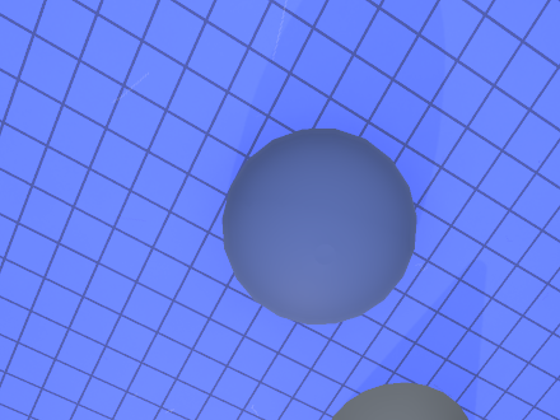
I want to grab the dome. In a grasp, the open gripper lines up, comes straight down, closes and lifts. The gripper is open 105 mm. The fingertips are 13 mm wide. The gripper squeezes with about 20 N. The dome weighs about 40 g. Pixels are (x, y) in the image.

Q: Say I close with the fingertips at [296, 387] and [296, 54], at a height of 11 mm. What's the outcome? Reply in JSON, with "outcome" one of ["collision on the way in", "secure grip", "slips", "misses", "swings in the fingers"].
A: {"outcome": "secure grip"}
